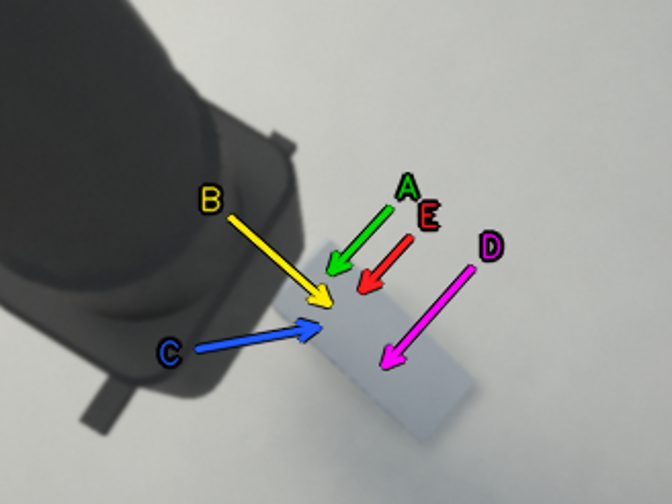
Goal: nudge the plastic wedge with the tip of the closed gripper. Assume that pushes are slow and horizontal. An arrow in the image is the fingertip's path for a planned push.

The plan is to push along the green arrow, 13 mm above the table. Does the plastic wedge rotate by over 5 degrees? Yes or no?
Yes
